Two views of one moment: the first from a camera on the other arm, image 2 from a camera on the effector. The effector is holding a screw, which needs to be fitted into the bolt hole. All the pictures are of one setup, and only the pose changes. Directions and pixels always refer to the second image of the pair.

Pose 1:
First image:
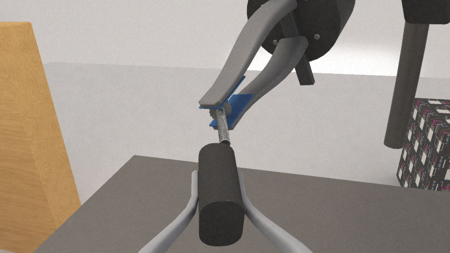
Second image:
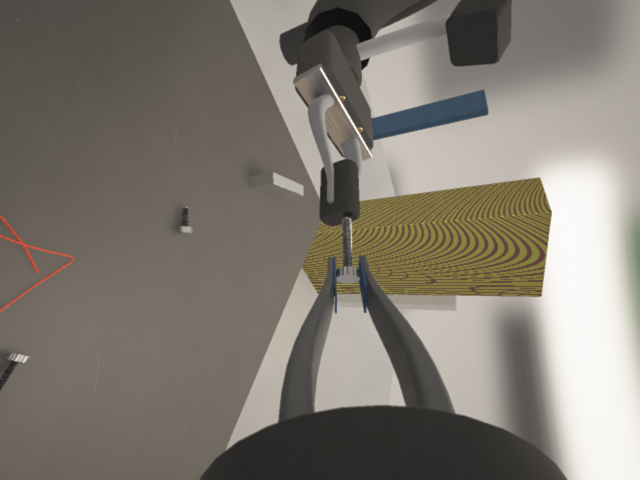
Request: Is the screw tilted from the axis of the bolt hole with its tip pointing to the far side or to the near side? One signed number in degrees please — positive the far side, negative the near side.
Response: 0

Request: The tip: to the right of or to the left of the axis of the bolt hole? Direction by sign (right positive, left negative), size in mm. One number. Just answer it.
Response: -1

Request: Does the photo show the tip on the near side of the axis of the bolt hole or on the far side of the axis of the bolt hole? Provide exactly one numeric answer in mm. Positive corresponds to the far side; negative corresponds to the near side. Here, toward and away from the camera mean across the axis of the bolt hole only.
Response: -3
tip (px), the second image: x=346, y=219

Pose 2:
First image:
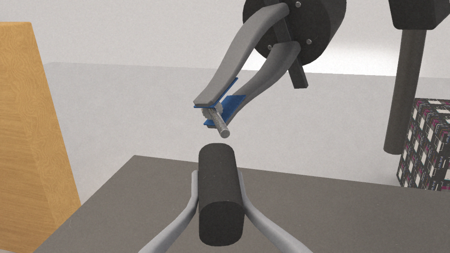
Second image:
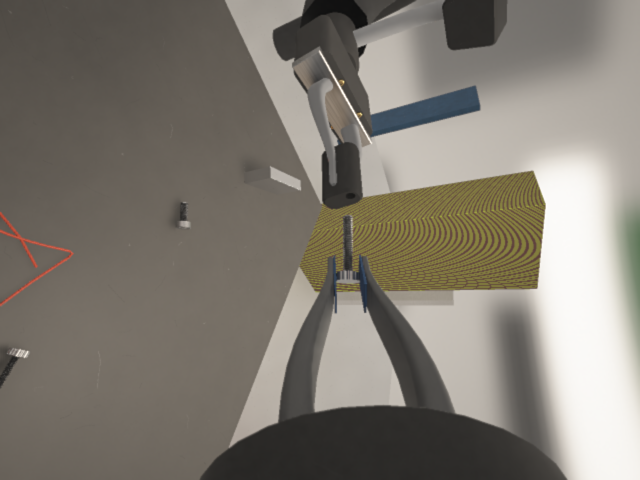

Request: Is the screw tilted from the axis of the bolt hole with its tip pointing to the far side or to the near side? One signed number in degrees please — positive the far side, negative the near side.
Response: -11

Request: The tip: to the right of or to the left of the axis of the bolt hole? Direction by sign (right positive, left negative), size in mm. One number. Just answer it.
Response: -2

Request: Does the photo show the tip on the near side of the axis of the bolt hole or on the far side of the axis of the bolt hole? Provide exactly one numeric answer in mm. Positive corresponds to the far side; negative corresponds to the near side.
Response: -3
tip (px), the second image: x=347, y=216

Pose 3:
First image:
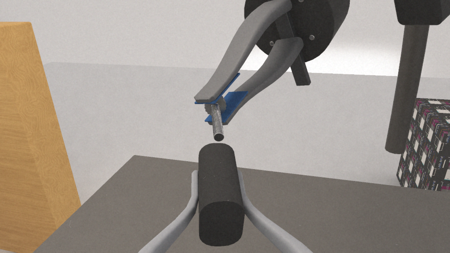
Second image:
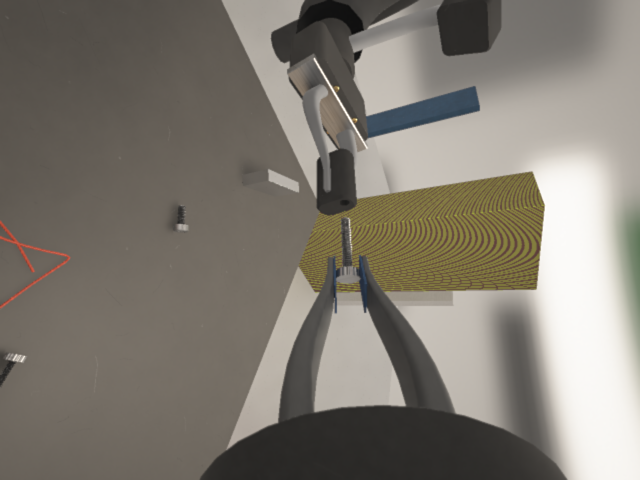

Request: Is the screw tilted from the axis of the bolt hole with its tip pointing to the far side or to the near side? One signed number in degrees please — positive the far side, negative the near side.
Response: 0

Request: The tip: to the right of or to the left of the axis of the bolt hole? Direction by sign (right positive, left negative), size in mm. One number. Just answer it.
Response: 0

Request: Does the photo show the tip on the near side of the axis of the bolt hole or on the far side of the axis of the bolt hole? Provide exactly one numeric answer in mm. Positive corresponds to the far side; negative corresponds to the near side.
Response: 0
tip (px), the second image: x=345, y=219

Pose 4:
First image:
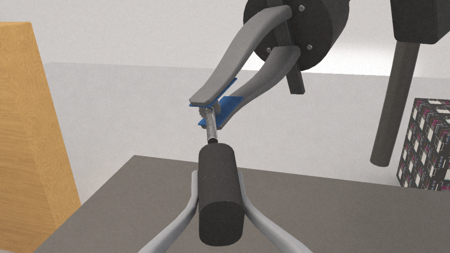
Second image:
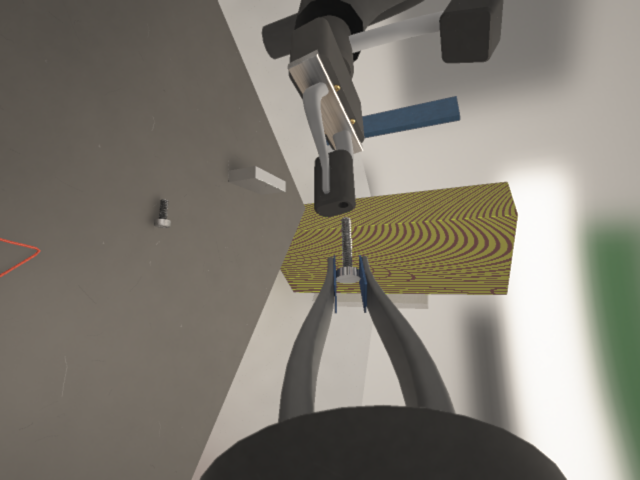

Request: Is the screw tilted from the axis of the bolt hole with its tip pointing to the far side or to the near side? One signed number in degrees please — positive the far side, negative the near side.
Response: 0

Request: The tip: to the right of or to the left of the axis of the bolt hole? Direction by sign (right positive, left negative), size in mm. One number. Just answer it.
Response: 1

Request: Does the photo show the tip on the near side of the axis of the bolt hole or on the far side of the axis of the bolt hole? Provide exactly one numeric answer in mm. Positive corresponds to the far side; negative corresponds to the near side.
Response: 3
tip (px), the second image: x=345, y=219
